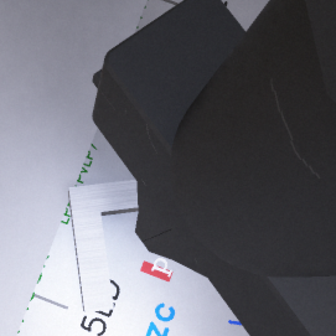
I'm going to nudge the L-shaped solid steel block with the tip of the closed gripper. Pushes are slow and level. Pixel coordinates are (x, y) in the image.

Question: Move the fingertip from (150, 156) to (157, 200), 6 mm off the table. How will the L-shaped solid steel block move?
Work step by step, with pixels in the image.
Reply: In the image, it goes mostly down.
The center of mass is at (112, 225).
The push's line passes right of the center of mass.
Pushing down, right of the center of mass, turns it clockwise.
Answer: It slides, and turns clockwise by about 20° (seen from above).
